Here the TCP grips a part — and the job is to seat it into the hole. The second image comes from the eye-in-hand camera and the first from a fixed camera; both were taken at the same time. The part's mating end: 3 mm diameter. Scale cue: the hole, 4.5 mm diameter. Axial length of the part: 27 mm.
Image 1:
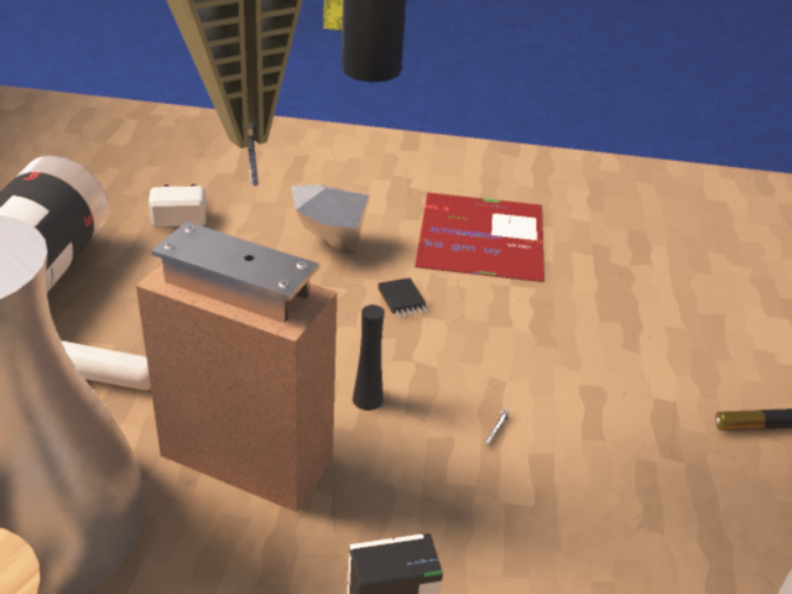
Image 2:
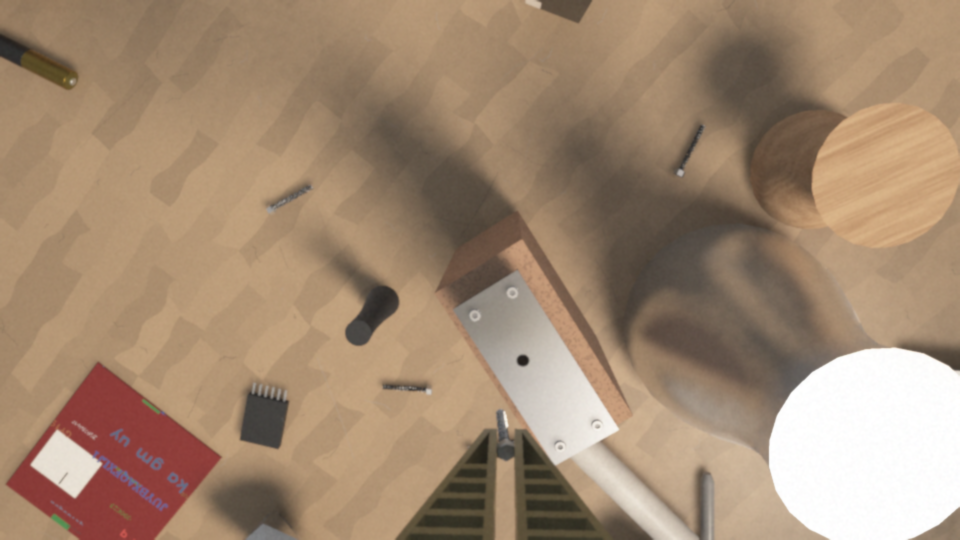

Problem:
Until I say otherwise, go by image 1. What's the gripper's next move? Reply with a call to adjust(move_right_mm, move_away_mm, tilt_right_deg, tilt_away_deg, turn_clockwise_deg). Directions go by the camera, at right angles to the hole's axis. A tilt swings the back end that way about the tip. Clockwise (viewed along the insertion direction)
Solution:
adjust(-3.7, -9.4, 3, 2, 0)
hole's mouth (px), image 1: (249, 258)
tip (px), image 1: (255, 184)
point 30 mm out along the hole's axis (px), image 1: (246, 196)
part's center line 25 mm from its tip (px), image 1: (249, 130)
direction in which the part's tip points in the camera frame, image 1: [0.00, 0.77, 0.64]
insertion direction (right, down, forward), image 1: [-0.05, 0.79, 0.61]
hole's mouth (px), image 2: (522, 360)
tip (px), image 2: (500, 413)
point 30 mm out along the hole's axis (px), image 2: (525, 391)
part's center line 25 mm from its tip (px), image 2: (505, 449)
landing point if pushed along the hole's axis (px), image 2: (501, 379)
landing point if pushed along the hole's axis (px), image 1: (257, 245)

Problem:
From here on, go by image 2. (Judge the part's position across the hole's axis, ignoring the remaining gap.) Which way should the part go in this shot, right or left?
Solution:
It should go right.

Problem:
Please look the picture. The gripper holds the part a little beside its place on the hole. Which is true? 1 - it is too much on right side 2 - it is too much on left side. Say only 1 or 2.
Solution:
2
